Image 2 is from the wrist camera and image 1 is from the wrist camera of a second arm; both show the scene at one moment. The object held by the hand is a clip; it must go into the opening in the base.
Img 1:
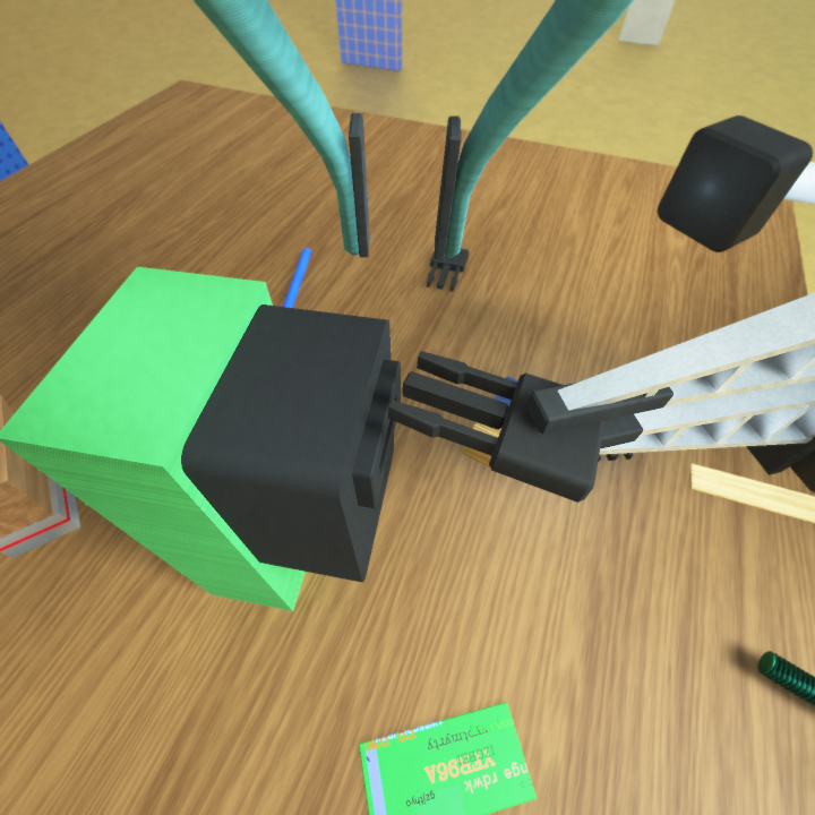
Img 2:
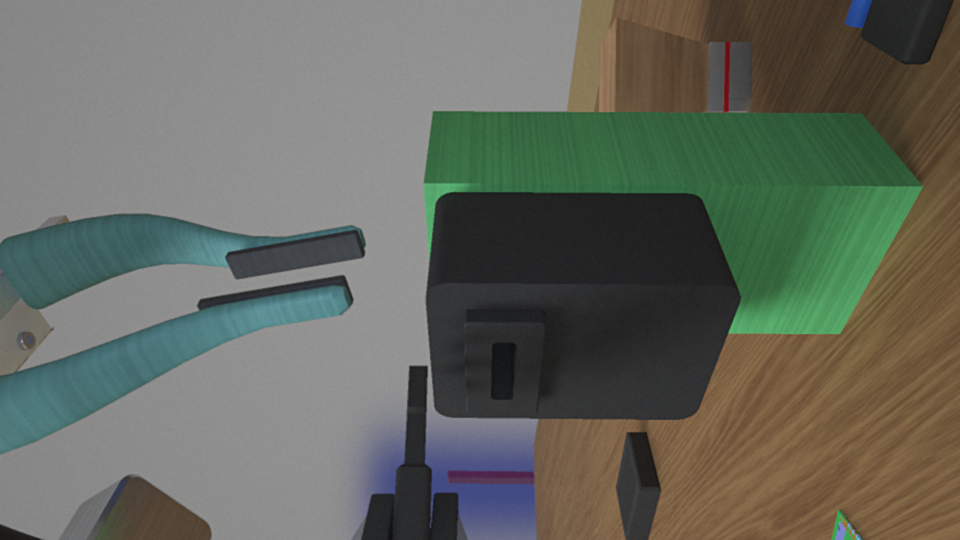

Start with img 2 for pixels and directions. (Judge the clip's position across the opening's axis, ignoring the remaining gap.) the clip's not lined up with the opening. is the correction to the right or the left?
to the right
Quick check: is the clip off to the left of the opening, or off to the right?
It's off to the left.
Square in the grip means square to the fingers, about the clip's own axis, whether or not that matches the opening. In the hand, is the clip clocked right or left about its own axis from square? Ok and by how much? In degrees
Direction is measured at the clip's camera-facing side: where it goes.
4.5° right
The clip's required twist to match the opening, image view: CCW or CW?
CCW
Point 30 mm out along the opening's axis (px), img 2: [505, 484]
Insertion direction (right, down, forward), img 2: [0.01, -0.68, 0.73]
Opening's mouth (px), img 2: [503, 372]
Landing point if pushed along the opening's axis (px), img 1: [387, 380]
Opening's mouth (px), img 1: [388, 433]
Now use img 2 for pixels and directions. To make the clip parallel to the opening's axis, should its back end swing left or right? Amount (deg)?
2.2° left
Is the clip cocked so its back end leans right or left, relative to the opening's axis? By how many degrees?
2.2° right
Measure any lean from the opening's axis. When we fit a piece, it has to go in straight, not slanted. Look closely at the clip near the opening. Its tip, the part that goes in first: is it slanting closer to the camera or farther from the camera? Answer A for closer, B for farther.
A
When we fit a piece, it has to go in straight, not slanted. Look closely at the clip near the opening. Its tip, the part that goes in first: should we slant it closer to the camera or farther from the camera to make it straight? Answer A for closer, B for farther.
B
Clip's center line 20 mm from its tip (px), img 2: [415, 465]
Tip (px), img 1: [405, 383]
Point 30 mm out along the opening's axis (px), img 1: [503, 451]
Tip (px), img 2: [418, 383]
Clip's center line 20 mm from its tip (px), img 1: [490, 412]
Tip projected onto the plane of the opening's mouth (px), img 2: [419, 369]
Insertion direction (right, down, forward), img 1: [-0.98, -0.14, 0.11]
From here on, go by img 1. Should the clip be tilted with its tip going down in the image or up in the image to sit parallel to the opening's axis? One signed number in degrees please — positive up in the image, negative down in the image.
-11.1
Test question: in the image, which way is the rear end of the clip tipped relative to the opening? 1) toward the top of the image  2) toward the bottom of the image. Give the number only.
2
